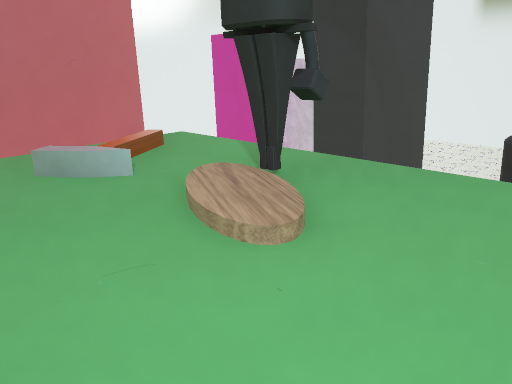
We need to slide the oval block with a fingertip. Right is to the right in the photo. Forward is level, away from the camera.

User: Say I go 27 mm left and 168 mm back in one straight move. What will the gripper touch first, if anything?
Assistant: The oval block
